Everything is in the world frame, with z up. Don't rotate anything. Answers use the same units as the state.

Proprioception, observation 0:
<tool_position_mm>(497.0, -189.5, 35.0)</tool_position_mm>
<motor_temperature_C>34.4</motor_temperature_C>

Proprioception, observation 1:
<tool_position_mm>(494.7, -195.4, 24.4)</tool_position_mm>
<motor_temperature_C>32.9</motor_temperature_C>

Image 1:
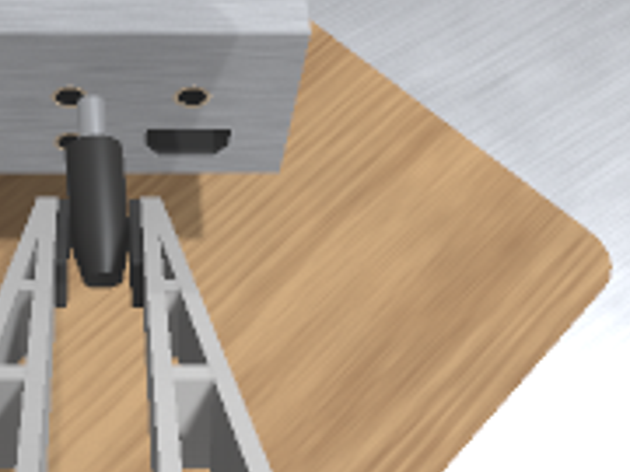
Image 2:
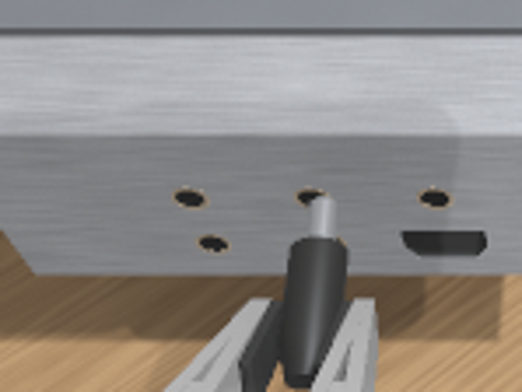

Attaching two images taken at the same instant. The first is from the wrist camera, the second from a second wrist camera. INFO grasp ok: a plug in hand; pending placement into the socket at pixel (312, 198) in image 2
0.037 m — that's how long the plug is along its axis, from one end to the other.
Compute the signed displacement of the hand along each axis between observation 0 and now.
(-2.3, -5.9, -10.6)
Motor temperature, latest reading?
32.9 C
